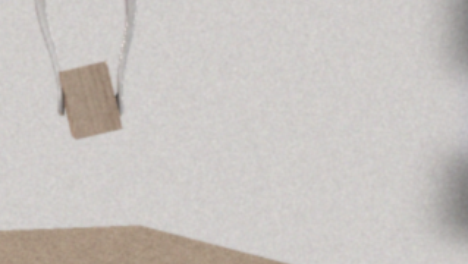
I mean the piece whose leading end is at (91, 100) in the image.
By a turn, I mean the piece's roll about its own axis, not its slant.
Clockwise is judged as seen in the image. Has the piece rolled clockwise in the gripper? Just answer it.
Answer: no

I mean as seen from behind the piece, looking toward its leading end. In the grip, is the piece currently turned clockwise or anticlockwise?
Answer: clockwise

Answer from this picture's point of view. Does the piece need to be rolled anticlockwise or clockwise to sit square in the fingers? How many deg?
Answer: 14° clockwise
